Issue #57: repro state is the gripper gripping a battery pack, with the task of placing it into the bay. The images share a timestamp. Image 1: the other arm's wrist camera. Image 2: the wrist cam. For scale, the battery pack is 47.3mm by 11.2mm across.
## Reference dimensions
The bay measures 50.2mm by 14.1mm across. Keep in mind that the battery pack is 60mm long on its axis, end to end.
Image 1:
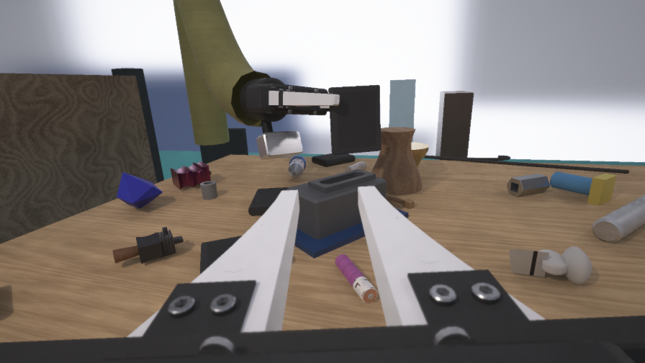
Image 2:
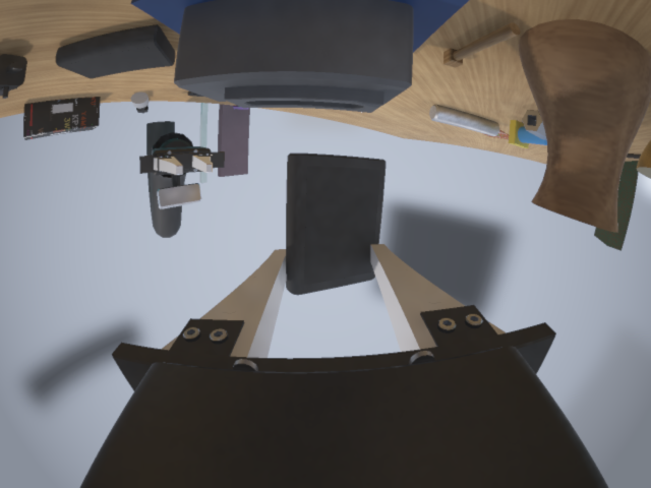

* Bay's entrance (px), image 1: (342, 177)
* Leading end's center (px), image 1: (356, 152)
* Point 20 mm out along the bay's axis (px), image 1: (342, 156)
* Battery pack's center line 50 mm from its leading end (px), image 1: (354, 97)
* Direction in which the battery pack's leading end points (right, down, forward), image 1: [0.06, 0.97, 0.23]
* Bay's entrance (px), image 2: (304, 103)
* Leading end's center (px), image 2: (340, 155)
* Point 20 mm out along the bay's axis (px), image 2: (301, 149)
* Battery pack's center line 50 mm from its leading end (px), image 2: (334, 264)
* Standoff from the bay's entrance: 22 mm
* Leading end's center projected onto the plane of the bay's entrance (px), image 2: (344, 106)
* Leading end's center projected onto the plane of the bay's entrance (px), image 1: (356, 174)
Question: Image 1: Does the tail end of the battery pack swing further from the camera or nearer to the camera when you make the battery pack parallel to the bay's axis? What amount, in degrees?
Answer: Nearer, 3 deg
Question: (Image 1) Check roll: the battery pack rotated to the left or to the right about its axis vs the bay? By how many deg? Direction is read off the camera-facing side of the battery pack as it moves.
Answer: Left, 28 deg
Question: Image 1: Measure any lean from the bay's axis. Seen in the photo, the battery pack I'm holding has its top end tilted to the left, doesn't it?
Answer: Yes
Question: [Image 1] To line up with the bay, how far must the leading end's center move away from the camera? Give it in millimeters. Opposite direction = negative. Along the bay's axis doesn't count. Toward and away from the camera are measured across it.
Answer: -10
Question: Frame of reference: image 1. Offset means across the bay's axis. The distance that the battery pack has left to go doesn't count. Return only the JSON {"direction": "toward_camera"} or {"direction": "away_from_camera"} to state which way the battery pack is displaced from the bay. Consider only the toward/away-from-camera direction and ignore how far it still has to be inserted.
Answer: {"direction": "away_from_camera"}
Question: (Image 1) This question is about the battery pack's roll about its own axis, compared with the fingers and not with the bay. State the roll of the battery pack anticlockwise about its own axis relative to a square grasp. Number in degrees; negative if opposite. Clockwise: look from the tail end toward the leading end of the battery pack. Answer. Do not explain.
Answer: -28
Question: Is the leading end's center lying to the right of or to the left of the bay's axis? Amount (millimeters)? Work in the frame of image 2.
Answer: Right, 17 mm
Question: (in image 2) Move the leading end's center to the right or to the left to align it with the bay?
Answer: Left
